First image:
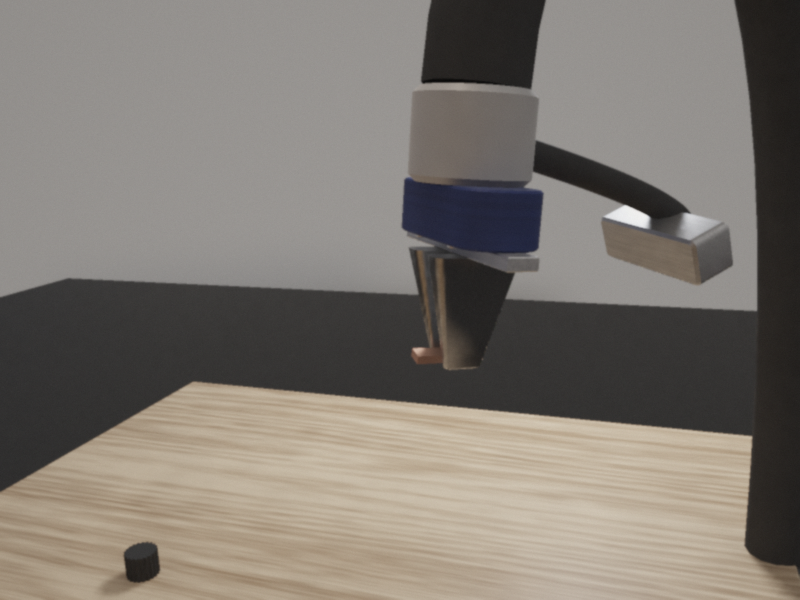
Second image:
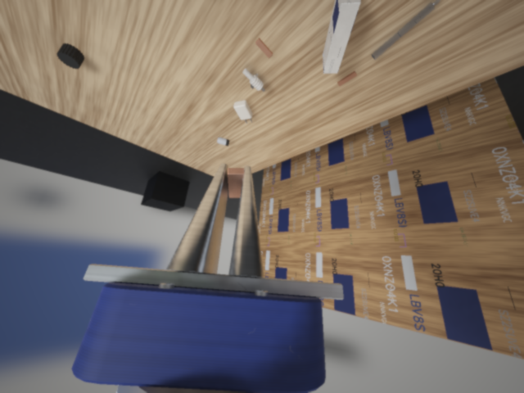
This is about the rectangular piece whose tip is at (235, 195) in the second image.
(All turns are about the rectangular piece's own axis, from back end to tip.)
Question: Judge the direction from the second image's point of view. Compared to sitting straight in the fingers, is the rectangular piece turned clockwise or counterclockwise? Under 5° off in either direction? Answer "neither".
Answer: counterclockwise
